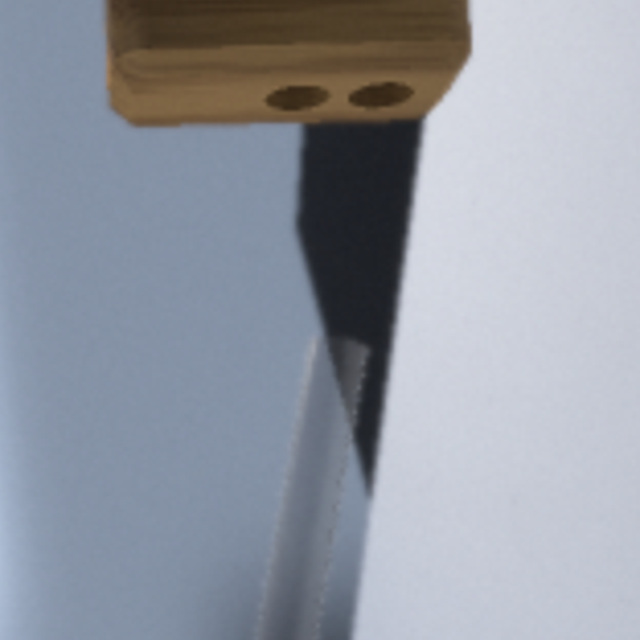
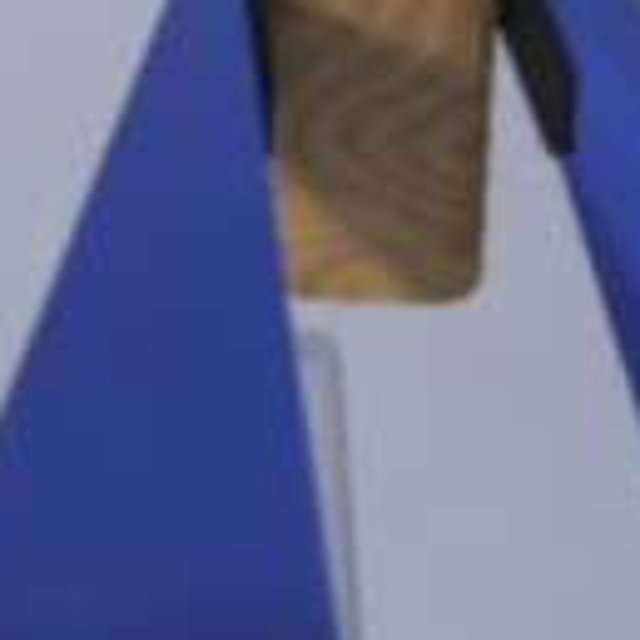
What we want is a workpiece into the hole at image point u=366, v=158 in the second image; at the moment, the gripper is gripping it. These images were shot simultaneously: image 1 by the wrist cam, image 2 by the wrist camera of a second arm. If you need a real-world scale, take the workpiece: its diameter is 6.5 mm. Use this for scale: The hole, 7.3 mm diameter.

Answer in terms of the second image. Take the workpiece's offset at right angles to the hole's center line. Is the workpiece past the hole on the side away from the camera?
Yes

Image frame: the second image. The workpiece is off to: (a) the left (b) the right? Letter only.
a

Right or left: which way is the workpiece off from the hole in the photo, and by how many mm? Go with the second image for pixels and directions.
Left, 5.3 mm

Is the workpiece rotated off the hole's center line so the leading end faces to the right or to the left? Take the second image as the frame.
Left

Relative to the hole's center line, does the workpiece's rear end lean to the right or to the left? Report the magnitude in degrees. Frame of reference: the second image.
5 degrees right

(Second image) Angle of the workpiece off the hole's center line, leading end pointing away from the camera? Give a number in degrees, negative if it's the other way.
13

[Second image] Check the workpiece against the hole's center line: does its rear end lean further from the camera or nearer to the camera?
Nearer

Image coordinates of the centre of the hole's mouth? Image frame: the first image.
(297, 98)

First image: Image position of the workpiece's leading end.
(337, 347)

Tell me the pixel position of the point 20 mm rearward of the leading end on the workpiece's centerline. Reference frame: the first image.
(307, 515)

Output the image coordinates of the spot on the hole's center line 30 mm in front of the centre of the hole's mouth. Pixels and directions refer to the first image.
(312, 357)

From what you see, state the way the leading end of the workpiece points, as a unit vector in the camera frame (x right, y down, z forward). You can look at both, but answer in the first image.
[0.21, -0.95, 0.23]

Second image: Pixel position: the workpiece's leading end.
(308, 345)

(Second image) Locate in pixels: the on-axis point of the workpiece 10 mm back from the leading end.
(315, 433)

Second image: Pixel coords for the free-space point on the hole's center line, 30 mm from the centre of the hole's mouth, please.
(359, 392)

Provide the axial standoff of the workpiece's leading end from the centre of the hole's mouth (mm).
27.7

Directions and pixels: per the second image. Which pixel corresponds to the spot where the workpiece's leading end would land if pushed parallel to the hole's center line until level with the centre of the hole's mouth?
(312, 130)

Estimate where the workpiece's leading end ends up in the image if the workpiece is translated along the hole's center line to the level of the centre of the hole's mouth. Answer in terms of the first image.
(323, 114)
